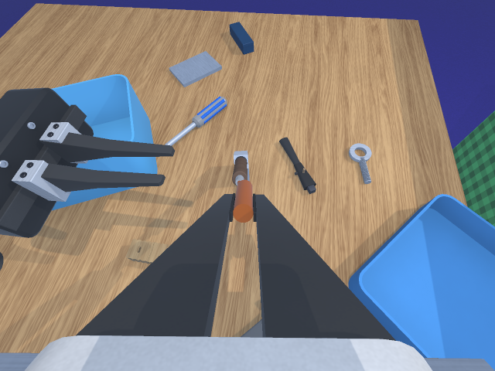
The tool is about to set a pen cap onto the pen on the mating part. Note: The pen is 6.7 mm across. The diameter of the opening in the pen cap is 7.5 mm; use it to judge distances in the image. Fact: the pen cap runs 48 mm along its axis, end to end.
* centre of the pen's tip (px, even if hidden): (239, 185)
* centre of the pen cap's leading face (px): (244, 186)
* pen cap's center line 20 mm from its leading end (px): (244, 196)
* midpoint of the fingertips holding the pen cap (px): (244, 197)
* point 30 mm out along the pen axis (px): (238, 199)
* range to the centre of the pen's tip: 19.0 cm
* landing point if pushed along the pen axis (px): (244, 185)
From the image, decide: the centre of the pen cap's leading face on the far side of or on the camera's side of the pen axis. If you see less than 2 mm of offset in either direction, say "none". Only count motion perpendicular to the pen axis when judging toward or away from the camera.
none
